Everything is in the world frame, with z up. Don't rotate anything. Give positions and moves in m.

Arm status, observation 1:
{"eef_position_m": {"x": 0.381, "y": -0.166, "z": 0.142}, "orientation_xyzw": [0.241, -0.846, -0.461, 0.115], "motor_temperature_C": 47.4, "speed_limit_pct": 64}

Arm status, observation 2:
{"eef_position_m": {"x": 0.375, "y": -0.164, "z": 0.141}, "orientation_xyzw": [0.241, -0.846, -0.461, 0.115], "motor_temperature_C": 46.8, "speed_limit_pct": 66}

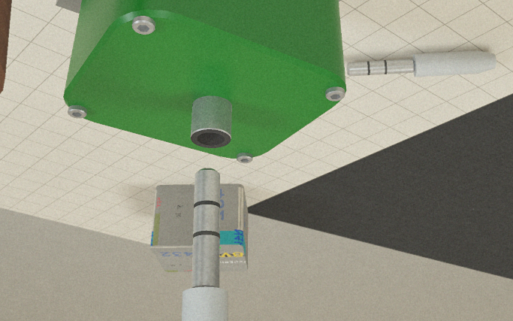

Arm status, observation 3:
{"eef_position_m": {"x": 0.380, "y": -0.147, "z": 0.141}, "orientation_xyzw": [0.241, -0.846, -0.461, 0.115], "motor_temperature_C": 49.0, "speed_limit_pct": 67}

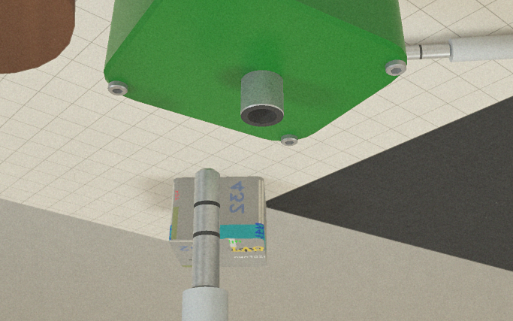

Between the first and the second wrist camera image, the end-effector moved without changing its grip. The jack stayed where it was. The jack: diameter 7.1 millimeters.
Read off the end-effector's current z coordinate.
0.141

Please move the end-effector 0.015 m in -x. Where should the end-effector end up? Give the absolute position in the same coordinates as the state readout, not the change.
{"x": 0.365, "y": -0.147, "z": 0.141}
